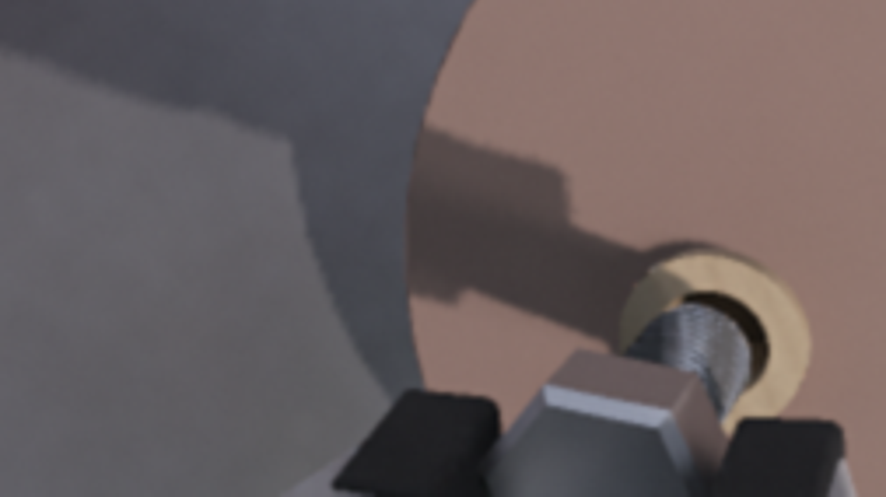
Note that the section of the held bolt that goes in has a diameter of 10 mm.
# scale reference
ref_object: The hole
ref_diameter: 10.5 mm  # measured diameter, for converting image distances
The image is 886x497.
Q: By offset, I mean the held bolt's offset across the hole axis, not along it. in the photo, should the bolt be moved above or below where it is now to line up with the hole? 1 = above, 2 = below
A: 2
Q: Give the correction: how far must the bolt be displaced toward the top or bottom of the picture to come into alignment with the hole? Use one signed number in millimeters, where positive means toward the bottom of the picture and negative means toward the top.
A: +1 mm
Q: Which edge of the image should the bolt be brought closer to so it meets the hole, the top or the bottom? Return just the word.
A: bottom
